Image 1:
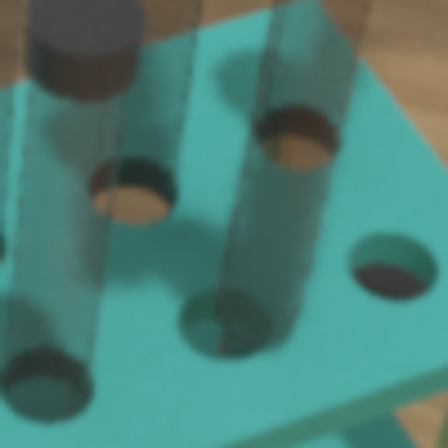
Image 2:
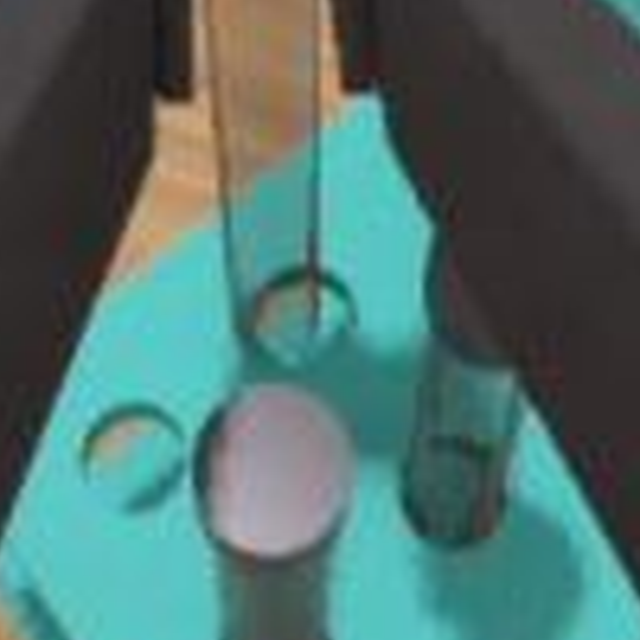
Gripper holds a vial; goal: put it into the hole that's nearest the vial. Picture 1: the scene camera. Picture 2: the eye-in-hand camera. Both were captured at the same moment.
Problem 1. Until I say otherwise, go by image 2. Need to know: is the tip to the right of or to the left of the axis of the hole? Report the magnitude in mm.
left, 3.3 mm

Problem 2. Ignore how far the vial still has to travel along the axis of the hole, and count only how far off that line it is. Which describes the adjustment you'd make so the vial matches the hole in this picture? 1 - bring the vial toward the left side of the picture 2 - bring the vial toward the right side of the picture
2

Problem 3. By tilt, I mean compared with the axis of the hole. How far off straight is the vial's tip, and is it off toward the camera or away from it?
2°, toward the camera
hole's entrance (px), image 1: [224, 324]
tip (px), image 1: [255, 316]
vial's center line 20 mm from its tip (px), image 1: [279, 203]
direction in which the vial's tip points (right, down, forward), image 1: [-0.09, 0.62, 0.78]
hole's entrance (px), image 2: [305, 314]
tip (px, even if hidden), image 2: [275, 318]
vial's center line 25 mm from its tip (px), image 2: [270, 212]
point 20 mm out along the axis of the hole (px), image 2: [307, 239]
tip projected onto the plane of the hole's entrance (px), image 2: [275, 323]
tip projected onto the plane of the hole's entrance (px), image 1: [253, 324]
